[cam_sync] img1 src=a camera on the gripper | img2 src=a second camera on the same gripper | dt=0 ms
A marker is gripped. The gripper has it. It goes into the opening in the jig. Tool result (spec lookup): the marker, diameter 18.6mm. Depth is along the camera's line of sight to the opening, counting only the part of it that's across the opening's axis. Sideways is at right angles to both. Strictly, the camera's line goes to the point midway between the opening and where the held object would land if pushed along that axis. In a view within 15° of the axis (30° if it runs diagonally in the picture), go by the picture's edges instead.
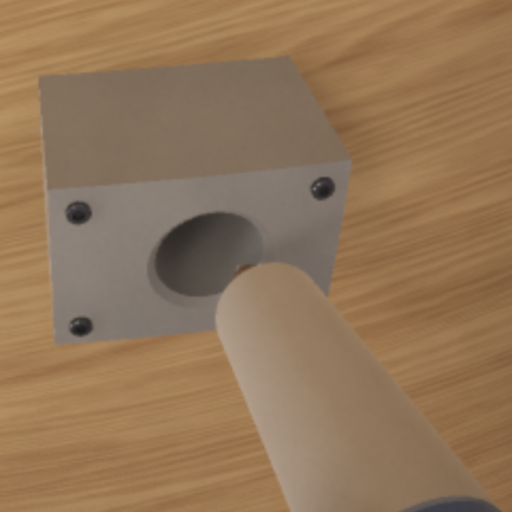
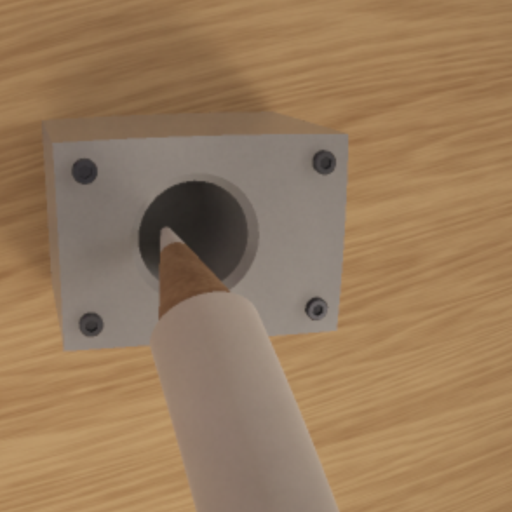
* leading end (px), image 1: (241, 267)
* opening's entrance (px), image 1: (211, 261)
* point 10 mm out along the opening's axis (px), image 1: (221, 295)
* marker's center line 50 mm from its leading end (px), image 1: (300, 366)
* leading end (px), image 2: (165, 231)
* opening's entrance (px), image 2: (196, 239)
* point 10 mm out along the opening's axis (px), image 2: (209, 254)
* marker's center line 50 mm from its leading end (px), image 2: (246, 450)
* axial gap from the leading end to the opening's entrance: 0.5 mm
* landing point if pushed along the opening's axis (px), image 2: (164, 230)
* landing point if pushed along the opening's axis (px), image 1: (240, 266)
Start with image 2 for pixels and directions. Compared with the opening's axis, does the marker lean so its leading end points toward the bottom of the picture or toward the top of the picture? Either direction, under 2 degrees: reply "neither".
up
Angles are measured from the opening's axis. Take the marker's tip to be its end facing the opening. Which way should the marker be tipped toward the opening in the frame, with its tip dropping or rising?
dropping
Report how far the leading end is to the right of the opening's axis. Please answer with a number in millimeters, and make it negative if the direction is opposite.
-6.3
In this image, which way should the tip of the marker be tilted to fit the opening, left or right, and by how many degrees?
Right, 5 degrees
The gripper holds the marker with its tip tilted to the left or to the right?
The tip is tilted to the left.
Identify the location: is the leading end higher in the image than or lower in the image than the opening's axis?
higher
